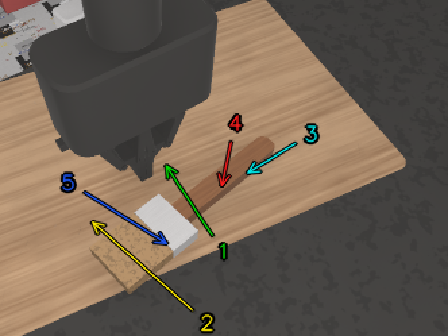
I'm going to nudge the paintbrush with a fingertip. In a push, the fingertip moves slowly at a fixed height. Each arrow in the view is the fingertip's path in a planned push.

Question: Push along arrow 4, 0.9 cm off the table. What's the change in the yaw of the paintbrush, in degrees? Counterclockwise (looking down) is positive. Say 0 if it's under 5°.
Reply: -15

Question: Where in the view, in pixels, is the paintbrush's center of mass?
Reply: [178, 215]
